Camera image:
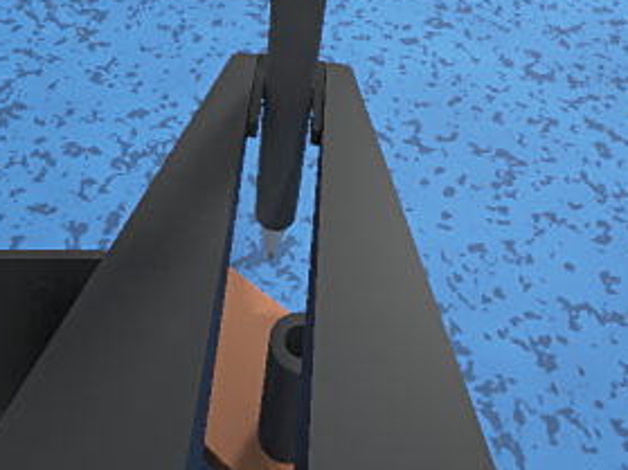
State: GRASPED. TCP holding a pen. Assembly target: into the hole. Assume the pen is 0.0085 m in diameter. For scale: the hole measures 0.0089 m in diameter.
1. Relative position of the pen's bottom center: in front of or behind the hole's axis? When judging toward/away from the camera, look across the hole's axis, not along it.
In front
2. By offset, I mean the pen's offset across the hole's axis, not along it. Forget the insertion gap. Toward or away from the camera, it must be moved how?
Away from the camera
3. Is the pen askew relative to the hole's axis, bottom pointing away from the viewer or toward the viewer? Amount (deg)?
Away, 8.0°
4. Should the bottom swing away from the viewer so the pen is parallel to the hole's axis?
No
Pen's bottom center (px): (270, 258)
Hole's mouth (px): (301, 341)
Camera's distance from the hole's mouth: 21.9 cm
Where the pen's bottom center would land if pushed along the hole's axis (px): (257, 364)
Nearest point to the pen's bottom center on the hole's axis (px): (319, 236)
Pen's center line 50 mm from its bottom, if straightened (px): (290, 86)
